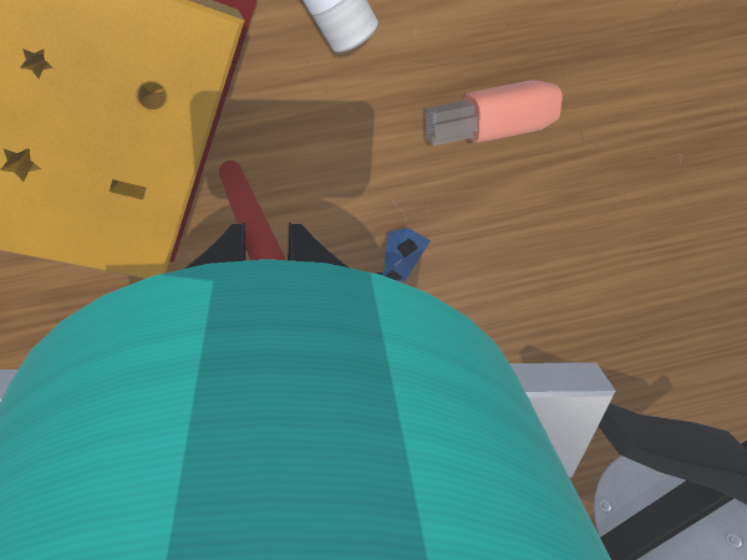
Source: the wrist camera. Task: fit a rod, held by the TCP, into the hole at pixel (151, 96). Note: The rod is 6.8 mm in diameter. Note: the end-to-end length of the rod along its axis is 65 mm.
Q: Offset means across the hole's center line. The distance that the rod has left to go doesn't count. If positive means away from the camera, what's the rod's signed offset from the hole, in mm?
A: +22.2 mm

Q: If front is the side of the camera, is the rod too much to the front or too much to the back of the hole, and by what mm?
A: Too much to the back, 22.2 mm.

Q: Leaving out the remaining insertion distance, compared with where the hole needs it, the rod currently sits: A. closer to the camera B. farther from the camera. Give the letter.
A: B

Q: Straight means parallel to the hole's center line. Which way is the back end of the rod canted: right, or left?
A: It's canted right.

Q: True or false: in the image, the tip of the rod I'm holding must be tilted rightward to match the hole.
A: True

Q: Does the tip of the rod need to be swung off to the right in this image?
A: Yes.

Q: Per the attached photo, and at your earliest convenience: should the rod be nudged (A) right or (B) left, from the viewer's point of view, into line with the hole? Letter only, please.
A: B

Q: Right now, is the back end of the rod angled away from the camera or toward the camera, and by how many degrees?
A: Toward the camera, 5 degrees
